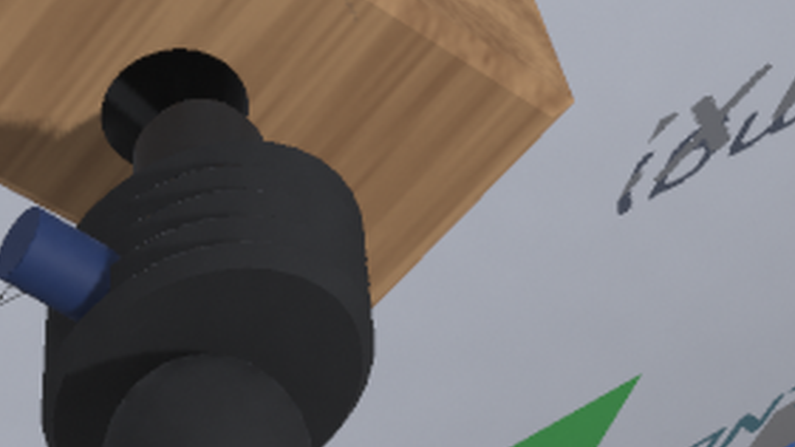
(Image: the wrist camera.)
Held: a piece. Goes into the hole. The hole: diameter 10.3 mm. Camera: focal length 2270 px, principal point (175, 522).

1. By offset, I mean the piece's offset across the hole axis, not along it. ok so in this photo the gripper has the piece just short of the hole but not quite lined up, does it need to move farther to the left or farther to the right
farther to the left
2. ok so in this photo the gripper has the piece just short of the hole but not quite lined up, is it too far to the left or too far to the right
too far to the right
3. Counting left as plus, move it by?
1.3 mm
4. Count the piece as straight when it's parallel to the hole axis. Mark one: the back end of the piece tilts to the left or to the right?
left
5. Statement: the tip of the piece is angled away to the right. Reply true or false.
true
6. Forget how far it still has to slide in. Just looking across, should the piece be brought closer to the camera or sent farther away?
closer
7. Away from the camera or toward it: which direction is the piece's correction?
Toward the camera.
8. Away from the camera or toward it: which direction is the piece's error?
Away from the camera.
